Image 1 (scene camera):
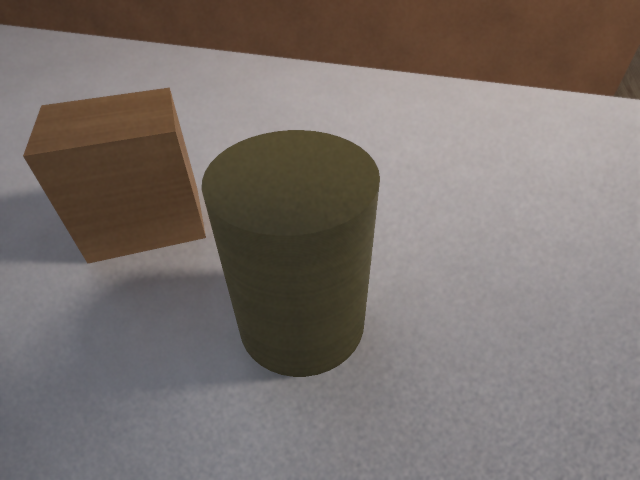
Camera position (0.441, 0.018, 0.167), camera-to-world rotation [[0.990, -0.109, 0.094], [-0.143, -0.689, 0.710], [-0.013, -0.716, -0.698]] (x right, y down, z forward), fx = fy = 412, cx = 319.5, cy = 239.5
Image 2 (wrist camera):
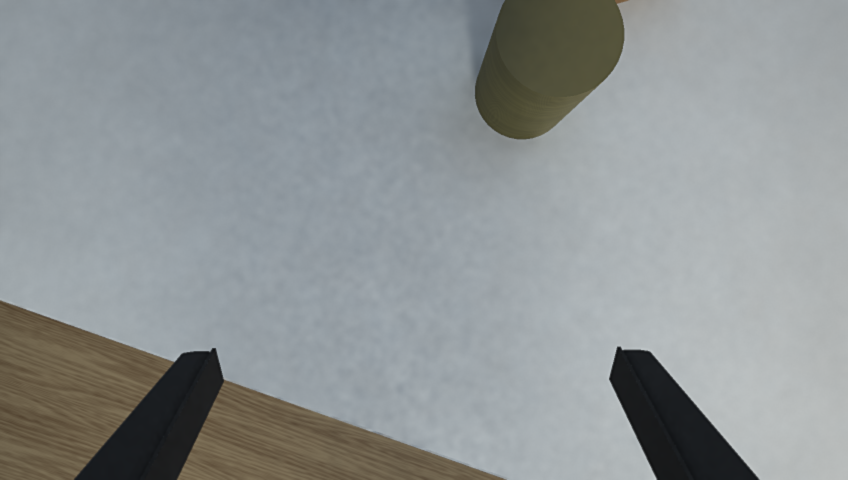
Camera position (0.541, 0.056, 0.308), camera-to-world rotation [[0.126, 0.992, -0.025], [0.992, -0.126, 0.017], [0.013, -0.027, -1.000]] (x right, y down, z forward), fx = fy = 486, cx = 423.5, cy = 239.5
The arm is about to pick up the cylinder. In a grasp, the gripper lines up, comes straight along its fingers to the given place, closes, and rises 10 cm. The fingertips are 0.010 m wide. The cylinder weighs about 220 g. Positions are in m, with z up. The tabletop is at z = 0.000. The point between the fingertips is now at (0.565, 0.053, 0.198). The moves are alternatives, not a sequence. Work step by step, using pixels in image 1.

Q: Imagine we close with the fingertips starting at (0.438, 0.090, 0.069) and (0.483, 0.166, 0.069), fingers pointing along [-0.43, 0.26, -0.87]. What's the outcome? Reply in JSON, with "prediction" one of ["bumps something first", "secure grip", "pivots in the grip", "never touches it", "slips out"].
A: Open fingertips: (275, 311) and (369, 154)
Their height above the table: 0.069 m
Way in: clear.
The fingers overlap it by 0.020 m from their tips.
Width at the pads: 0.055 m
Once gripped, the pads press on it about 20° from head-on.
Weight: about 220 g
Center of mass: (297, 259)
The pads can hold that.
Answer: {"prediction": "secure grip"}

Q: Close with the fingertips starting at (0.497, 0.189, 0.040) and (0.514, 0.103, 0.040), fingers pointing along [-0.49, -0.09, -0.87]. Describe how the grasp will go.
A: Open fingertips: (381, 176) and (481, 305)
Their height above the table: 0.040 m
Way in: clear.
Between the pads: nothing. They close 0.029 m to the side of it.
Answer: The fingers miss it, and close on air.

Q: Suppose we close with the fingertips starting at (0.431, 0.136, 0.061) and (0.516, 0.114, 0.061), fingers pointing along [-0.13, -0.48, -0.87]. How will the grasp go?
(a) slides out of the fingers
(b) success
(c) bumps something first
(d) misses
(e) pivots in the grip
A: Open fingertips: (251, 227) and (489, 244)
Their height above the table: 0.061 m
Way in: a finger hits the cylinder at (254, 147).
Answer: c
